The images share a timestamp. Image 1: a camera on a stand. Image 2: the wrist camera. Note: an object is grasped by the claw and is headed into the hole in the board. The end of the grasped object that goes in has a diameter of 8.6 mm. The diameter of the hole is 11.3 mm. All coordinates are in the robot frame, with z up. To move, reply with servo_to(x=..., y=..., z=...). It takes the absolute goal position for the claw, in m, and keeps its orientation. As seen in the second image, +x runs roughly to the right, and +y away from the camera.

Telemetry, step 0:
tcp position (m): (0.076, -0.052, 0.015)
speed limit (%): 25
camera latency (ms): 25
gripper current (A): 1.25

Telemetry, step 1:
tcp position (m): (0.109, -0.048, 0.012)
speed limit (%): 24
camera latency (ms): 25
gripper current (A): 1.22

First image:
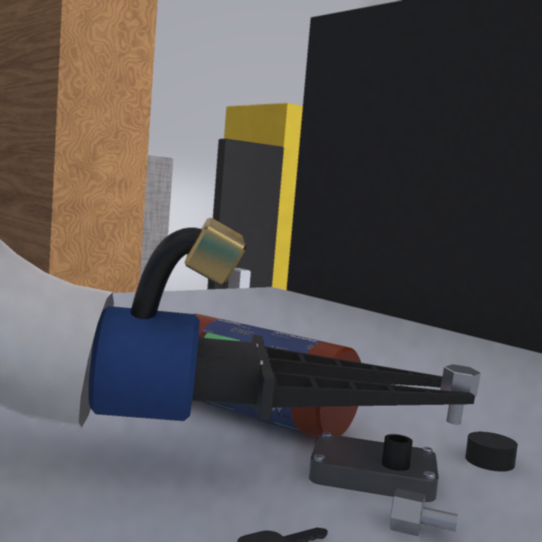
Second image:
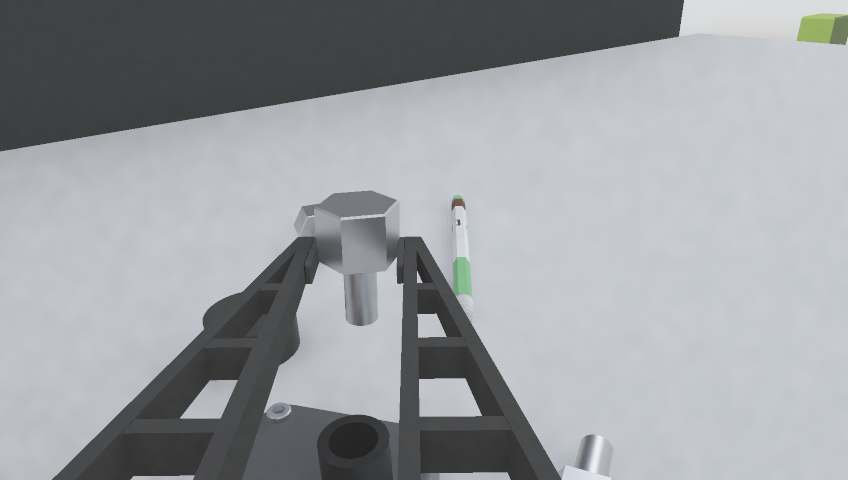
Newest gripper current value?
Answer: 1.22 A
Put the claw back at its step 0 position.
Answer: servo_to(x=0.076, y=-0.052, z=0.015)
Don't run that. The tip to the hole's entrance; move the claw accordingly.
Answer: servo_to(x=0.108, y=-0.080, z=0.000)
